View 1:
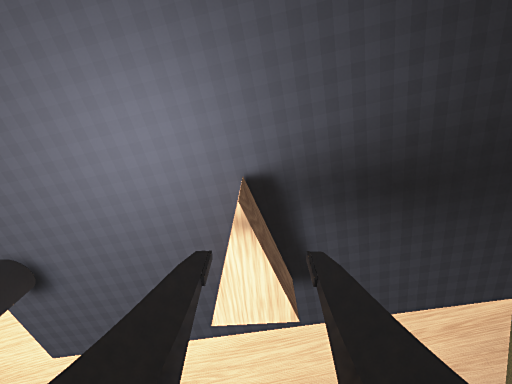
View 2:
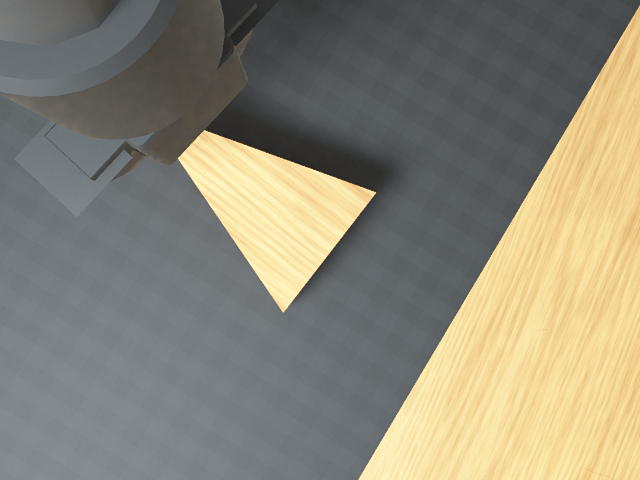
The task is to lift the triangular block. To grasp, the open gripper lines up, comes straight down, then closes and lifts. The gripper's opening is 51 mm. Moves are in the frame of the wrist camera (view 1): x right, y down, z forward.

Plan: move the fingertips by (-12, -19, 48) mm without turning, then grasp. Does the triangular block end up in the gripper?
Yes.

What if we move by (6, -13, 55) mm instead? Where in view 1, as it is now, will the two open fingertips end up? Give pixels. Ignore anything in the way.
(233, 218) and (298, 218)

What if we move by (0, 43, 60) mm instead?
(226, 287) and (290, 288)

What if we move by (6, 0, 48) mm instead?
(231, 237) and (300, 237)

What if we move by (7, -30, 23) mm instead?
(230, 198) and (309, 198)
